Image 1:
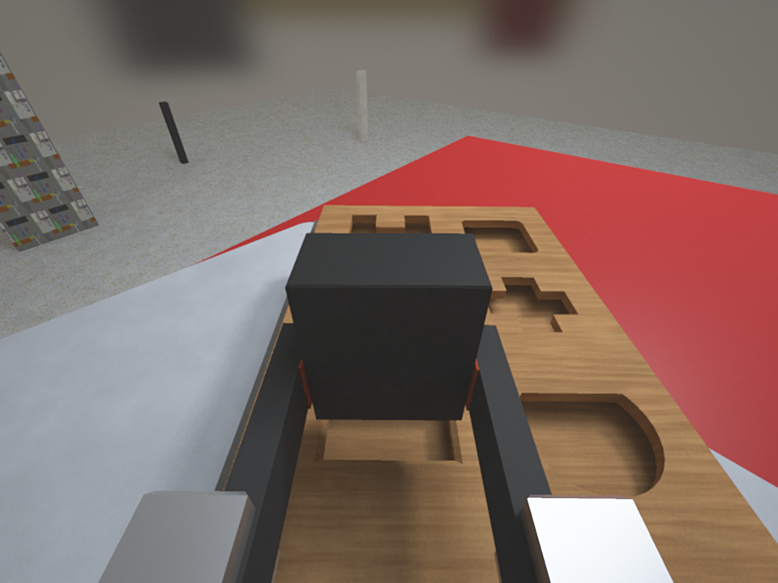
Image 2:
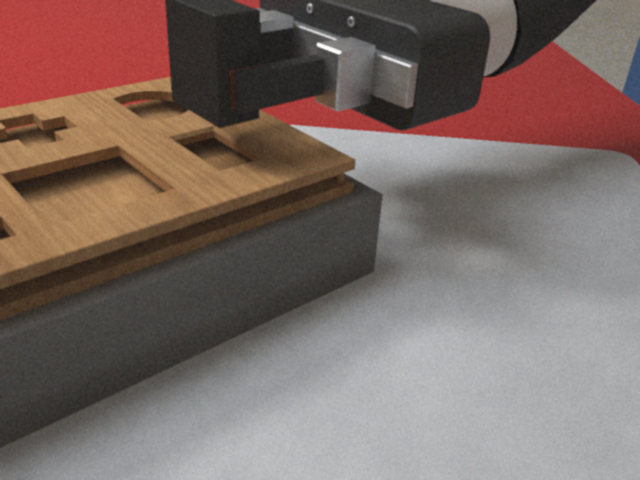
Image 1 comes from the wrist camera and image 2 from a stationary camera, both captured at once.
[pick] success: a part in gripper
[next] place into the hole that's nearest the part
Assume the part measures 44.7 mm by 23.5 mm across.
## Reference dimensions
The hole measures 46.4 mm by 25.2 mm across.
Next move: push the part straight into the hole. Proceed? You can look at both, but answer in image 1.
Yes. It's lined up and straight, so push it straight in.
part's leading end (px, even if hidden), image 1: [389, 388]
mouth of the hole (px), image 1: [388, 423]
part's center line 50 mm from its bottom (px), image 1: [389, 265]
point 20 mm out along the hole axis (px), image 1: [388, 390]
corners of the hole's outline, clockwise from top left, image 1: [330, 393], [447, 395], [456, 458], [320, 456]
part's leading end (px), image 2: [214, 109]
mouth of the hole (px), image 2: [216, 146]
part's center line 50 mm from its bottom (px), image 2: [211, 7]
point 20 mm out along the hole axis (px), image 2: [215, 110]
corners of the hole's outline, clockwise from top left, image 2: [173, 137], [213, 127], [262, 156], [220, 168]
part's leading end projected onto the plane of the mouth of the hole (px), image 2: [216, 146]
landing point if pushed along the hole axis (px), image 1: [388, 422]
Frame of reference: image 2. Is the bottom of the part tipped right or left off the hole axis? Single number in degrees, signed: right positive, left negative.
-0.2
